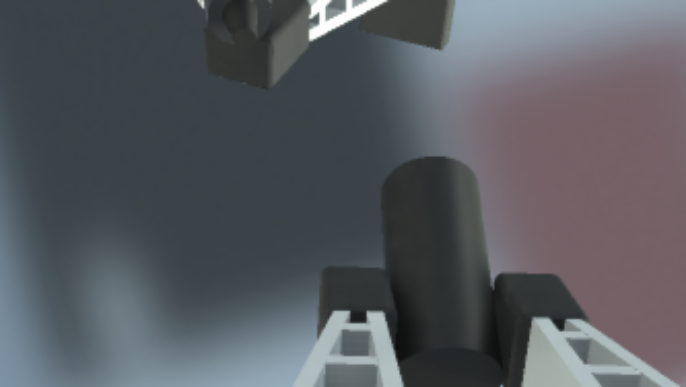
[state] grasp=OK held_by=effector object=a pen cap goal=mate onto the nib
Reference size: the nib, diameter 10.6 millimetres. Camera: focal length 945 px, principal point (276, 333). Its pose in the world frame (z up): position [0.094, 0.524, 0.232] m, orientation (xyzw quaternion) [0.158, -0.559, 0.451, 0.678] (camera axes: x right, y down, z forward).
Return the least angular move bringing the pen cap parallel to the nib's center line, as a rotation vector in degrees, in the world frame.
[9, -1, -7]

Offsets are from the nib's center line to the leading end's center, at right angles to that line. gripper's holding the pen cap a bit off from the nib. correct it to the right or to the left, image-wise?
to the left

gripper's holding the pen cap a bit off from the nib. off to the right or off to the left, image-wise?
to the right

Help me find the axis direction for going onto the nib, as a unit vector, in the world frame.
[0.15, -0.94, 0.32]

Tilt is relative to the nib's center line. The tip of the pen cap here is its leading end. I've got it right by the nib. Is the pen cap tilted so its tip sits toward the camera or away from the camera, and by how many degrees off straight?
Tip toward the camera, 4°

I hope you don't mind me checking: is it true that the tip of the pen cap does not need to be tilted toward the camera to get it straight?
Yes

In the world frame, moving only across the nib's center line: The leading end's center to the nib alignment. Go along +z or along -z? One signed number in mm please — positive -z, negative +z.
25.8

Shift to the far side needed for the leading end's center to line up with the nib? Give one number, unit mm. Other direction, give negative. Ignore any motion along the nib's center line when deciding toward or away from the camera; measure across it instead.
-27.7

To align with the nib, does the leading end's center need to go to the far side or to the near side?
near side

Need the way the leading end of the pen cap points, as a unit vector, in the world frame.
[0.27, -0.85, 0.46]

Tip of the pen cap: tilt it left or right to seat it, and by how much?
Left by 11°

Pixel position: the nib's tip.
(244, 38)

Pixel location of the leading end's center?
(429, 190)

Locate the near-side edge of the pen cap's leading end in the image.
(420, 156)

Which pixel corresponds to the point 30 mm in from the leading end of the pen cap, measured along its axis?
(443, 351)

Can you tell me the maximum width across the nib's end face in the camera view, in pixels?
22 px

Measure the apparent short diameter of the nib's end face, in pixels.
20 px

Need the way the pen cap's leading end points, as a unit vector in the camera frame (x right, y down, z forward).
[0.03, -0.80, 0.59]

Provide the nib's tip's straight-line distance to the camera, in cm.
14.1 cm

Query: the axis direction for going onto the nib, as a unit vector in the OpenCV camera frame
[-0.13, -0.72, 0.69]

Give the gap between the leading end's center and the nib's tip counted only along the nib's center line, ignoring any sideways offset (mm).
11.7 mm

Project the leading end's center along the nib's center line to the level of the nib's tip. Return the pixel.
(412, 146)
